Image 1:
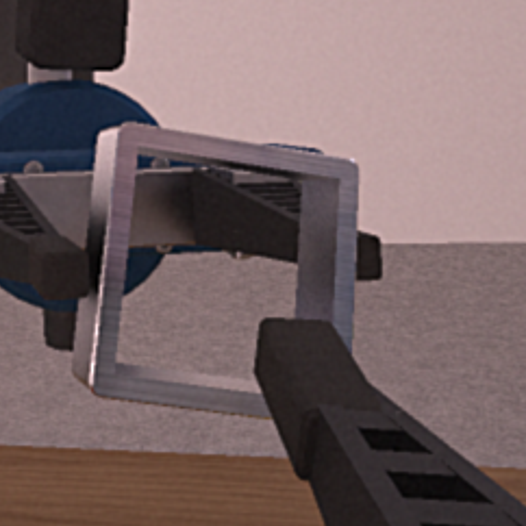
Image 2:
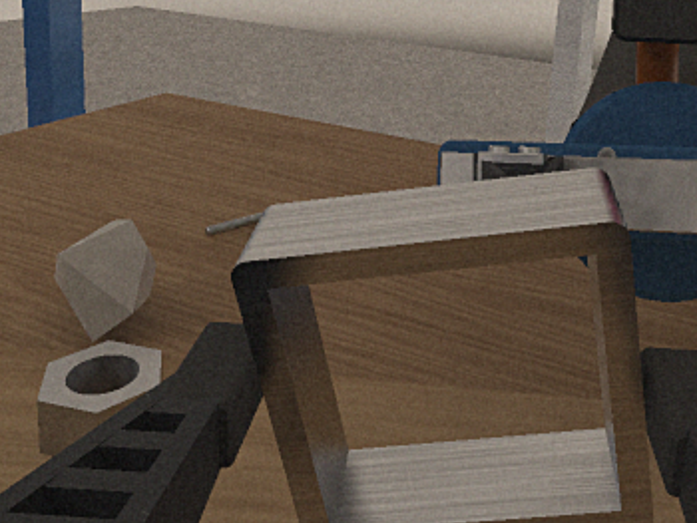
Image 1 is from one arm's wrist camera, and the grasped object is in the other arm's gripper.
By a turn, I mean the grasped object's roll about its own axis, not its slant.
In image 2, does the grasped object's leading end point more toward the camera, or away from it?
Away
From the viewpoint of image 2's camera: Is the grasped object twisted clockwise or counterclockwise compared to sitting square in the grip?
Counterclockwise
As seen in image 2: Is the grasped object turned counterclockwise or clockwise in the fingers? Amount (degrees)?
Counterclockwise, 10.7°
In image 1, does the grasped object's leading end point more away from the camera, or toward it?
Toward
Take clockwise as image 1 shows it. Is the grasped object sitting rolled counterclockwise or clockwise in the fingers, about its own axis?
Clockwise
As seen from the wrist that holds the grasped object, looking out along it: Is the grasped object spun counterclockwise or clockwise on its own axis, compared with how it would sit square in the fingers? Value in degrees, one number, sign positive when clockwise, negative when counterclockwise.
-10.7
